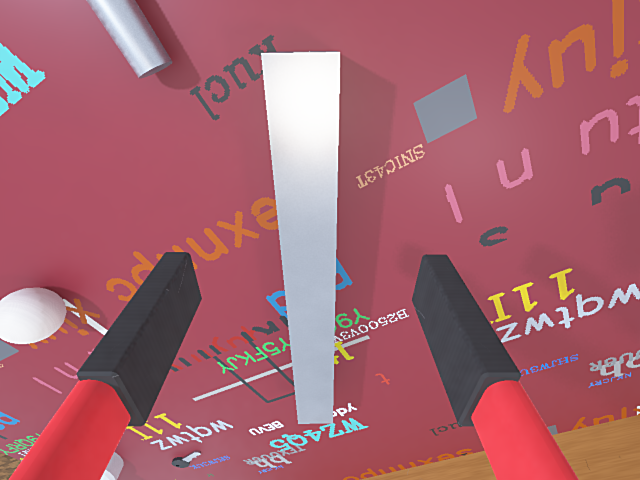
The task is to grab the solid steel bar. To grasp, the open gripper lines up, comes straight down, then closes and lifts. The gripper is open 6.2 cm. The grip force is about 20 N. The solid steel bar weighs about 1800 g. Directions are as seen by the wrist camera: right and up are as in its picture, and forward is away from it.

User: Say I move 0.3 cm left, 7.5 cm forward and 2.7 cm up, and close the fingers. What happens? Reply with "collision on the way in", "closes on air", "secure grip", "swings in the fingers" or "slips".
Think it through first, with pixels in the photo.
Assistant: Open fingertips: (249, 208) and (366, 209)
Their height above the table: 1.7 cm
Way in: clear.
The fingers overlap it by 1.4 cm from their tips.
Width at the pads: 2.8 cm
Once gripped, the pads press on it head-on.
Weight: about 1800 g
Center of mass: (311, 292), 6.0 cm horizontally from the middle of where it's gripped
That's more twist than the pads can resist.
Answer: swings in the fingers
